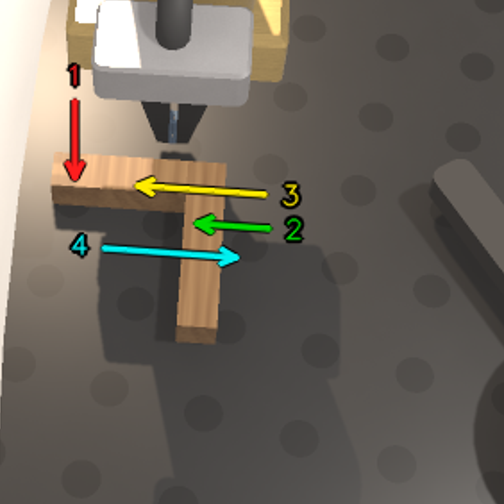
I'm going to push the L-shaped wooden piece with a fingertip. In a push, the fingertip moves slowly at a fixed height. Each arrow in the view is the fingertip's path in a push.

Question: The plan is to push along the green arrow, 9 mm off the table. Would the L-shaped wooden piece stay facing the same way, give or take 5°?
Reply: Yes.
